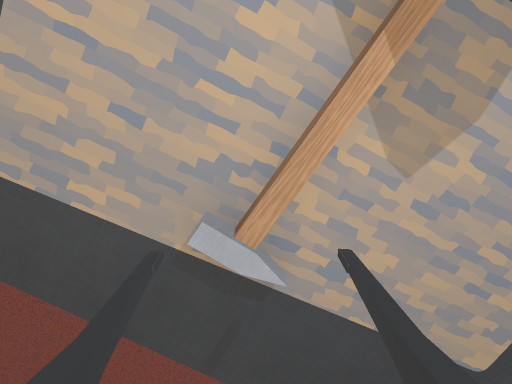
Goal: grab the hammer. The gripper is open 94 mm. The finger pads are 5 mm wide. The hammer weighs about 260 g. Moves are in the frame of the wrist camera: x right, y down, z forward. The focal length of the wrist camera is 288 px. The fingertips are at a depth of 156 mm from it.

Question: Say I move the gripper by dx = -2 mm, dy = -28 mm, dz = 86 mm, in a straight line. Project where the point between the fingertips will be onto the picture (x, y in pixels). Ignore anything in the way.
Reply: (251, 198)

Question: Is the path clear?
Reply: No

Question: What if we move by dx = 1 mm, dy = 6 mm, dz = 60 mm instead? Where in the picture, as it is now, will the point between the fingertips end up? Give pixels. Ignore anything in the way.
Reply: (254, 243)

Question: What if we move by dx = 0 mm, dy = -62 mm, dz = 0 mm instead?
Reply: (251, 138)

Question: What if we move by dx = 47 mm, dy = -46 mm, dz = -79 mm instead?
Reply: (423, 141)

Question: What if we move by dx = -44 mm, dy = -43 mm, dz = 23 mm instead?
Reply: (180, 175)

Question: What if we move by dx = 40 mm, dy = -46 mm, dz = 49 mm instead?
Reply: (308, 173)

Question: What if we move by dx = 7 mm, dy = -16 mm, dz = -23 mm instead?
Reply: (265, 227)

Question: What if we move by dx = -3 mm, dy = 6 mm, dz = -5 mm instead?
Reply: (245, 266)

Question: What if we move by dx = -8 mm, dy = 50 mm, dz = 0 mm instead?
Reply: (237, 345)
